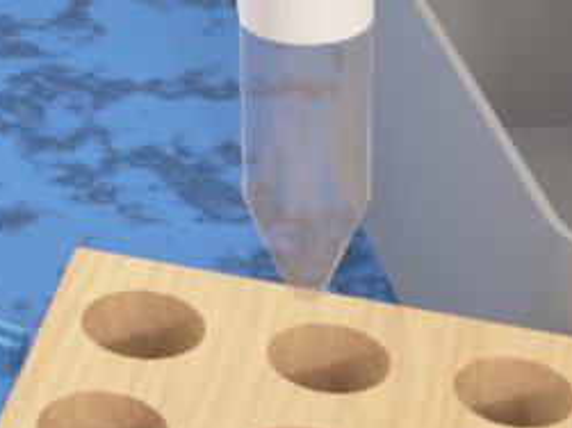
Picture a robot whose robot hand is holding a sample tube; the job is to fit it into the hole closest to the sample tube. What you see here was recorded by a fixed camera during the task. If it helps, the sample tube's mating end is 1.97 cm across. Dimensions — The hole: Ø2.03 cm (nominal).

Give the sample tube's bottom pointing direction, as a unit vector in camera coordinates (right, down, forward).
[-0.02, 0.77, 0.63]
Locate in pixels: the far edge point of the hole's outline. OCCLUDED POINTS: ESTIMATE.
(333, 324)
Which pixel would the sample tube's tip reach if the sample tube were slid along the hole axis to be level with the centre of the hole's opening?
(299, 355)
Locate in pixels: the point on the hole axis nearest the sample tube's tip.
(337, 296)
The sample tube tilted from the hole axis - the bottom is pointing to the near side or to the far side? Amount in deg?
near side, 1°
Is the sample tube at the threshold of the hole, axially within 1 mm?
no
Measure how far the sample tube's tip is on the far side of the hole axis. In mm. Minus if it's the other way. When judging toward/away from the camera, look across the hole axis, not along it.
-0.5
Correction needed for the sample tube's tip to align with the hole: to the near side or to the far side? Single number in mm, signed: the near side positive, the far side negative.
-0.5
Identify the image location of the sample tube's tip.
(307, 293)
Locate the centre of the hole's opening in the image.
(329, 357)
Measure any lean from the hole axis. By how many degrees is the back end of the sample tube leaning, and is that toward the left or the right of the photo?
6°, toward the left.
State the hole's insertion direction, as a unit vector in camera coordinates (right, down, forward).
[-0.12, 0.75, 0.65]
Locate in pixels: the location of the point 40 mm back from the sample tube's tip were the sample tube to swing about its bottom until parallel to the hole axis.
(335, 66)
